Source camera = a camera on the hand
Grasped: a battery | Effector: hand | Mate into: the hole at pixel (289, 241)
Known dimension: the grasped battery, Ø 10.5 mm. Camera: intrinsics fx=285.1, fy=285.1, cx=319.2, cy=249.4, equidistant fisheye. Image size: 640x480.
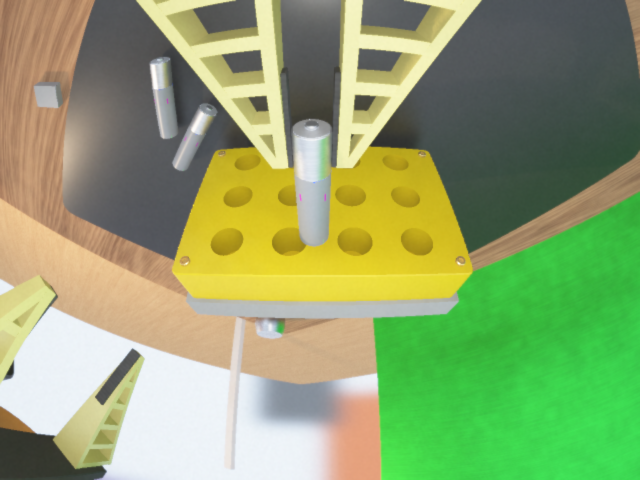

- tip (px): (314, 235)
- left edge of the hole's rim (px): (271, 242)
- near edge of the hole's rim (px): (290, 255)
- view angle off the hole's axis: 37 degrees
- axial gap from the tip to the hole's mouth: 4.4 mm

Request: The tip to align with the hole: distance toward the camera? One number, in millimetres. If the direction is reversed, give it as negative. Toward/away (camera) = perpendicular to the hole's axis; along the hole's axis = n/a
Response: -1.6

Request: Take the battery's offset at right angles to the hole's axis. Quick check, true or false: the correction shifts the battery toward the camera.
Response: False

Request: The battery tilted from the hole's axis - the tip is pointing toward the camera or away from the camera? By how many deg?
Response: 0 degrees

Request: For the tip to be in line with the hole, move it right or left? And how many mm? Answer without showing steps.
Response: 9.3 mm left

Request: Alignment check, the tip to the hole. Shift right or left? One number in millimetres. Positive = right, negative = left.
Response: -9.3
